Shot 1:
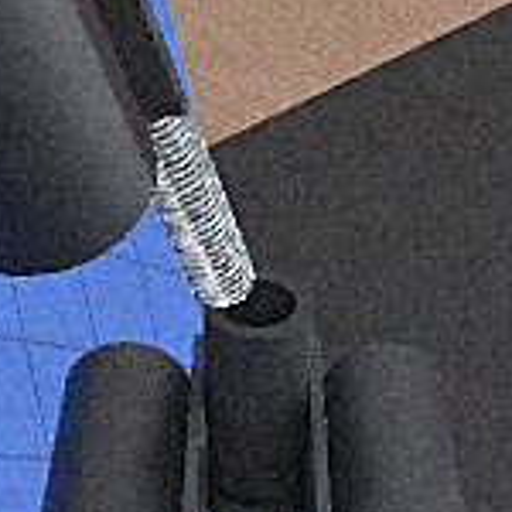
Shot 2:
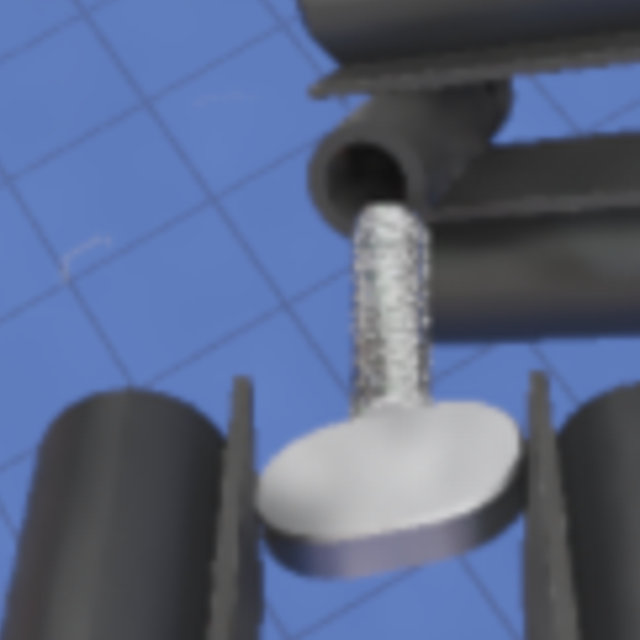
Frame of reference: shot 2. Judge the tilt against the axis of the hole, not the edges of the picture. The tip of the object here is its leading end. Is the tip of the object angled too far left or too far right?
Too far left
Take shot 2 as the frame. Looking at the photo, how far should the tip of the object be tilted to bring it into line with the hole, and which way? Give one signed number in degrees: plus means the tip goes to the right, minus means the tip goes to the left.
18°
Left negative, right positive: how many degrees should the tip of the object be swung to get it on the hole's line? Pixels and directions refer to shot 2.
18°
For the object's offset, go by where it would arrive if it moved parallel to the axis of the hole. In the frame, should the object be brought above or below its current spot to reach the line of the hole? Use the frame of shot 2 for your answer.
Above
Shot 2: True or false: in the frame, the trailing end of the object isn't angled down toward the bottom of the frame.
False
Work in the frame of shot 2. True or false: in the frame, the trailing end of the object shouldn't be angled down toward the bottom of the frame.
True
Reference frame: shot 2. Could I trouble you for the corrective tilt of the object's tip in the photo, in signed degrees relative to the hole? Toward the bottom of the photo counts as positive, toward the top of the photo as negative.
+10°
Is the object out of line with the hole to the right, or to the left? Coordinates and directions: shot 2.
right
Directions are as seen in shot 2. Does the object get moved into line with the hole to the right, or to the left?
left
